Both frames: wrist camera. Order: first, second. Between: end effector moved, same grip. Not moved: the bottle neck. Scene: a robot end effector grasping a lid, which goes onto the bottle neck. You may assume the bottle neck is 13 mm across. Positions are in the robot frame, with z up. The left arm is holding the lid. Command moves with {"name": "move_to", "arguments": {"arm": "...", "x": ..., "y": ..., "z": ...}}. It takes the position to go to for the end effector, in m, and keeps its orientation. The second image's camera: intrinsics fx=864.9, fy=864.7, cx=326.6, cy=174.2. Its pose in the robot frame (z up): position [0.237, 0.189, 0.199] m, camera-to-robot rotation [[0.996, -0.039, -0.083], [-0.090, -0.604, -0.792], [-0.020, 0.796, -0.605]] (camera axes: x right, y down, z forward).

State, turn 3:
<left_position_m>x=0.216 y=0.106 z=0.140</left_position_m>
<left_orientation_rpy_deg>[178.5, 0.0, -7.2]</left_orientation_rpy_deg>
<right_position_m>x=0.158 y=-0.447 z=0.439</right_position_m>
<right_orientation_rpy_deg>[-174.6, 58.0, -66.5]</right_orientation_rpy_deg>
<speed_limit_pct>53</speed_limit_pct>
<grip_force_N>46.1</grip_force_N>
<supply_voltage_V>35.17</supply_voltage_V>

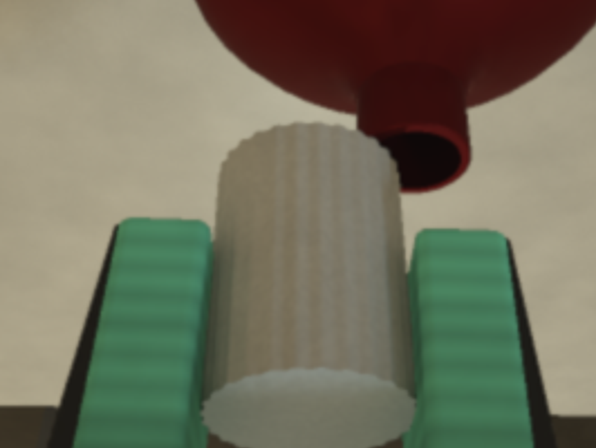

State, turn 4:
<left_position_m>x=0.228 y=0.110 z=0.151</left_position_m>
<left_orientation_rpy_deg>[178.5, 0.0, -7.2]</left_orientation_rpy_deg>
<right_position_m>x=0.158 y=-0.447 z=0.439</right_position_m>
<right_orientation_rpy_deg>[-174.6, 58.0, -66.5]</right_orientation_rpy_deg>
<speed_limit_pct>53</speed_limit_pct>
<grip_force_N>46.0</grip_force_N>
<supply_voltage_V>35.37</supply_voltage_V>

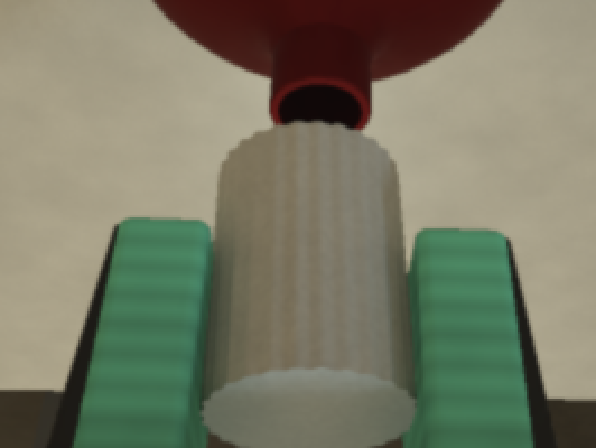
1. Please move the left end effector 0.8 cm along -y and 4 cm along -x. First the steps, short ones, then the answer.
Now at x=0.228 y=0.110 z=0.151
Move by x=-0.040 y=-0.008 z=0.000
x: 0.228 - 0.040 = 0.188
y: 0.110 - 0.008 = 0.102
z: 0.151 + 0.000 = 0.151
So: {"name": "move_to", "arguments": {"arm": "left", "x": 0.188, "y": 0.102, "z": 0.151}}
